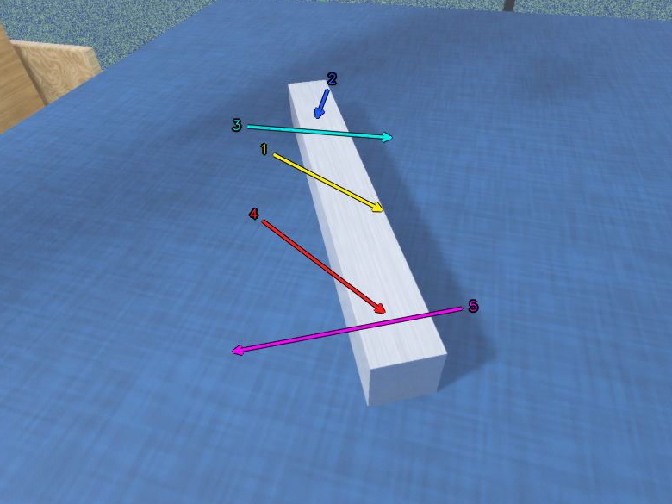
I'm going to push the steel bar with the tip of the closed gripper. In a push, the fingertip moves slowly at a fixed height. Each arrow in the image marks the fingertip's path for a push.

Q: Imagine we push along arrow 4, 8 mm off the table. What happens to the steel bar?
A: It slides, and turns counterclockwise by about 10° (seen from above).
